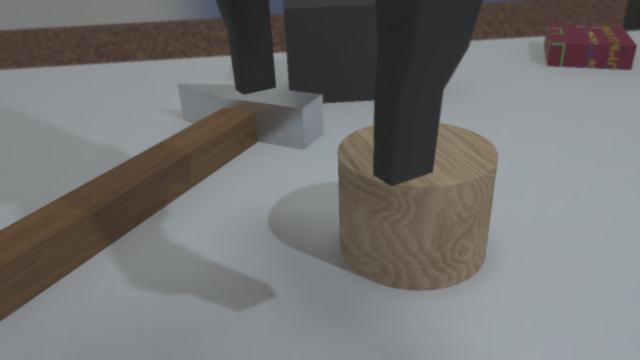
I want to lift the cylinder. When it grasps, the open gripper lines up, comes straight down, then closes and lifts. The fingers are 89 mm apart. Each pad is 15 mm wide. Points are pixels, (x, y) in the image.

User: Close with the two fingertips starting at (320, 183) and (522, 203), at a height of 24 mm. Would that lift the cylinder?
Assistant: Yes
